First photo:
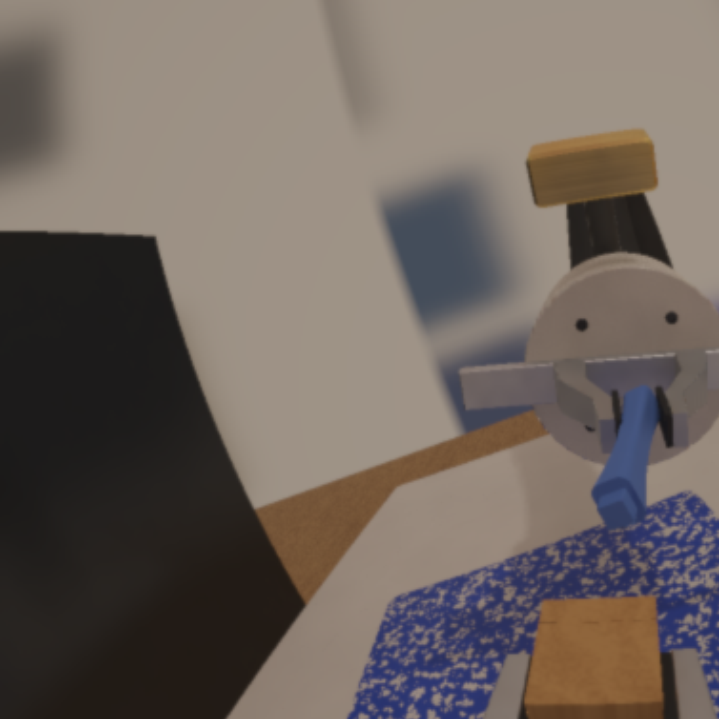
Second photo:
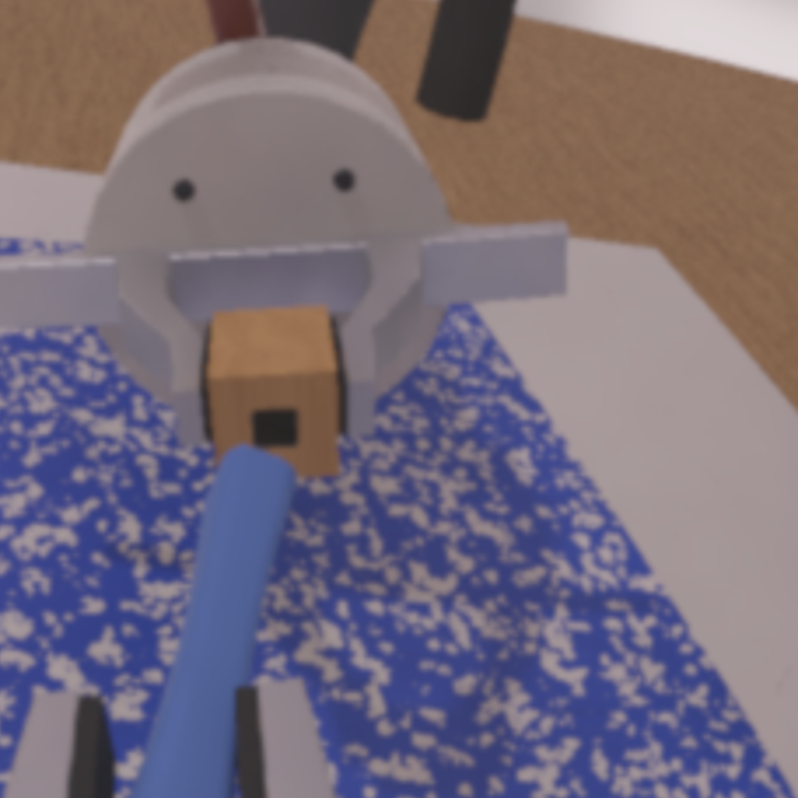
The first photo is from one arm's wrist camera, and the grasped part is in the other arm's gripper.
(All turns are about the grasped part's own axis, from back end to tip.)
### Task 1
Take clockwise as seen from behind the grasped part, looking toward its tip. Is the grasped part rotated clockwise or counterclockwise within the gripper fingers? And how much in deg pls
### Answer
23° clockwise
